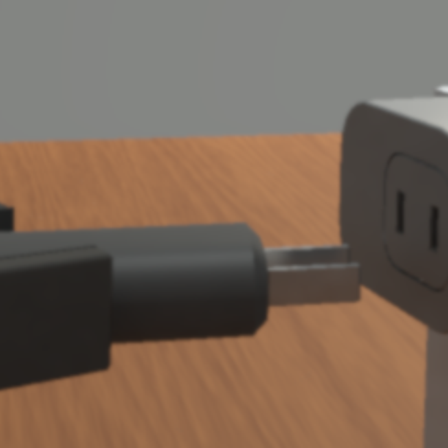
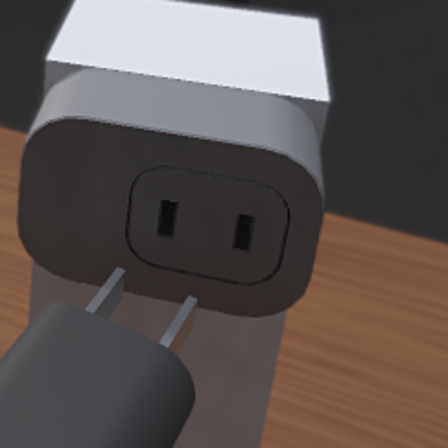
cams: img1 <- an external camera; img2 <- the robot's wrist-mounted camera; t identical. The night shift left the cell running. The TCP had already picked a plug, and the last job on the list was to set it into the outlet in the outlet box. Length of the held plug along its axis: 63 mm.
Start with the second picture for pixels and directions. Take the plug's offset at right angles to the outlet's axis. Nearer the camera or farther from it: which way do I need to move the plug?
Nearer the camera.
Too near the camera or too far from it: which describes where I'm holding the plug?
Too far from it.
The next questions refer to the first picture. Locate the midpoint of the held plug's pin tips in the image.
(354, 272)
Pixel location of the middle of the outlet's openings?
(416, 220)
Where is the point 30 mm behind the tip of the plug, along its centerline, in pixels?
(178, 281)
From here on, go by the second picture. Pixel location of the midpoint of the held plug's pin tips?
(155, 296)
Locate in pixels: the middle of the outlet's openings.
(205, 226)
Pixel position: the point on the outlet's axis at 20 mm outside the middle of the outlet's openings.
(197, 300)
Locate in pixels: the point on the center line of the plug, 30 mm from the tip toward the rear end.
(76, 413)
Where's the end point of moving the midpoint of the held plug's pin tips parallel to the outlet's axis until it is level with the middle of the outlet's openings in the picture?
(160, 266)
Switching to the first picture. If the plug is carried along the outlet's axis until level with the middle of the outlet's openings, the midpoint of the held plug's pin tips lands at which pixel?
(398, 267)
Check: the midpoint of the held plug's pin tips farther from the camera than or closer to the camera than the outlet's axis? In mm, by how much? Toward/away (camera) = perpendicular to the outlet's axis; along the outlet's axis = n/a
farther, 9 mm
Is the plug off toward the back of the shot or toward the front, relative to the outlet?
Toward the back
